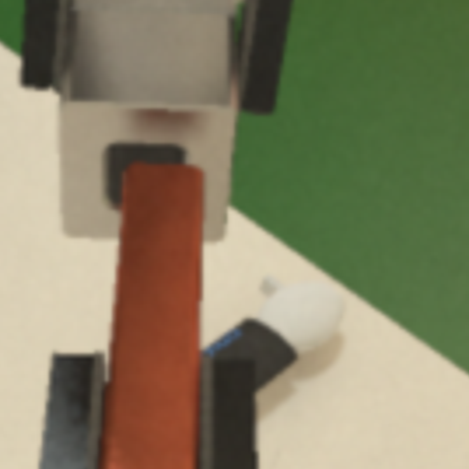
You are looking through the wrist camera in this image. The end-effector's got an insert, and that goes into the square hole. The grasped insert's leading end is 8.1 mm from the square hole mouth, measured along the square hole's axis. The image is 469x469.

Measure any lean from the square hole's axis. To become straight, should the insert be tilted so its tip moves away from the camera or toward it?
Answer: It should be tilted so its tip moves toward the camera.

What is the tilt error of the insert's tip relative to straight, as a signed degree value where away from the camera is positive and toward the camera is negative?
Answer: +4°

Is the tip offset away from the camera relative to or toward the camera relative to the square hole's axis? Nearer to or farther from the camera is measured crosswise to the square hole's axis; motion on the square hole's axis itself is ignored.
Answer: toward

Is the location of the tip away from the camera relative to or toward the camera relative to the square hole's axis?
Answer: toward

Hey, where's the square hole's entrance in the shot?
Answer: (145, 178)

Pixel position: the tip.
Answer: (163, 196)

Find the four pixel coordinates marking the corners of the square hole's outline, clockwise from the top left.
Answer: (106, 144), (187, 147), (182, 210), (105, 207)

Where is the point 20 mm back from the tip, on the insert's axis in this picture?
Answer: (157, 316)

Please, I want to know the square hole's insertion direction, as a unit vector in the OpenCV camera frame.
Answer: [0.05, -0.81, 0.58]

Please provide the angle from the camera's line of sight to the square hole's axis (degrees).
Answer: 40

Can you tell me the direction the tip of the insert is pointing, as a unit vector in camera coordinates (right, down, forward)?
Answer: [0.07, -0.77, 0.63]

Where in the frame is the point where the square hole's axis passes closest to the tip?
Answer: (143, 224)

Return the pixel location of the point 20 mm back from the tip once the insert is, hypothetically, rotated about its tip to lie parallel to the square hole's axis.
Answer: (159, 326)

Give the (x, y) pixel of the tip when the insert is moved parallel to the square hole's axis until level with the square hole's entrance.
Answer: (165, 149)
